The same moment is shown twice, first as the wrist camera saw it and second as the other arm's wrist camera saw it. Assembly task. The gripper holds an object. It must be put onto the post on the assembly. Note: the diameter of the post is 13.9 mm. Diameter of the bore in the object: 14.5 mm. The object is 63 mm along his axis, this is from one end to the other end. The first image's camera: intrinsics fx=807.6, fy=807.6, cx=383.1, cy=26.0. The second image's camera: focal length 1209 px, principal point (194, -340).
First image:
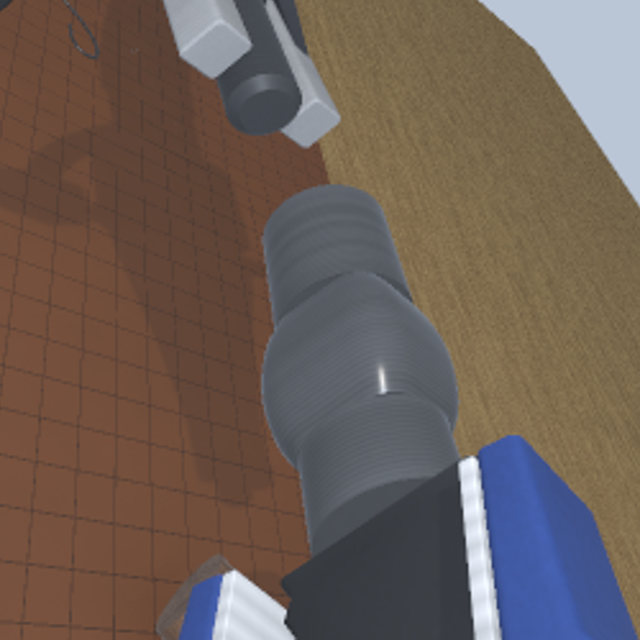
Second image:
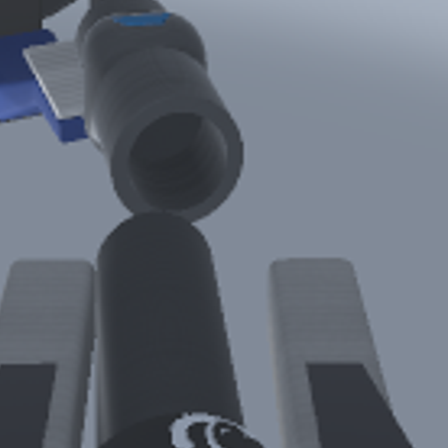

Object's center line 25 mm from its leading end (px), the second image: (146, 90)
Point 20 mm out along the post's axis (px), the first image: (294, 188)
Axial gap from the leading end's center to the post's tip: 27.0 mm
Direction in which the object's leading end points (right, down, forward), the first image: [-0.22, -0.47, 0.86]
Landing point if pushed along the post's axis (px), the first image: (284, 125)
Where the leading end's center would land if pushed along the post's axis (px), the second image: (194, 260)
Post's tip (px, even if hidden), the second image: (153, 260)
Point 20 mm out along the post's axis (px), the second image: (146, 184)
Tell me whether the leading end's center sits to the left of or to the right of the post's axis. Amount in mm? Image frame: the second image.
Right, 4.8 mm
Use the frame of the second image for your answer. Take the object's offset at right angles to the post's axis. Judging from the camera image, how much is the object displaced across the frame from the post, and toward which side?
4.8 mm toward the right
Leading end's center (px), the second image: (178, 161)
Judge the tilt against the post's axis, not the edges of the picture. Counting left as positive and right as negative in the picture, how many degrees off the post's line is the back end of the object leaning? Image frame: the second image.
7°
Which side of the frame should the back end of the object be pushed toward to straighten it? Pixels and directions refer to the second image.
Right
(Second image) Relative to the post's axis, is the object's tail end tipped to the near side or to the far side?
Near side
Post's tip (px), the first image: (266, 112)
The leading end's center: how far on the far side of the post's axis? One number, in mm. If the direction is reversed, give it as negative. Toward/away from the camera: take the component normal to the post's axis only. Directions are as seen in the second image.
0.8
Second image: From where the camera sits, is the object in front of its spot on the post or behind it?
behind
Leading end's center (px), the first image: (324, 232)
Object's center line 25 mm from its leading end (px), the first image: (355, 365)
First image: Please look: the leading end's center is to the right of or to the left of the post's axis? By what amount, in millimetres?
Right, 2.1 mm
